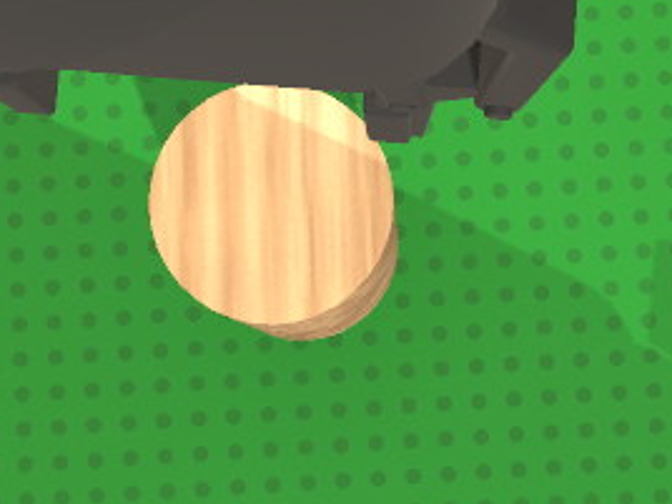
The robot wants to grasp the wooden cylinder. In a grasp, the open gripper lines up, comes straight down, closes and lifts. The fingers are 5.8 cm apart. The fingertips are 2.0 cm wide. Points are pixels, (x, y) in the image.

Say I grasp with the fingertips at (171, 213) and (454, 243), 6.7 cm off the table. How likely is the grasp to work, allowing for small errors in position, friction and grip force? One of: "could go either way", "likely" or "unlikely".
could go either way
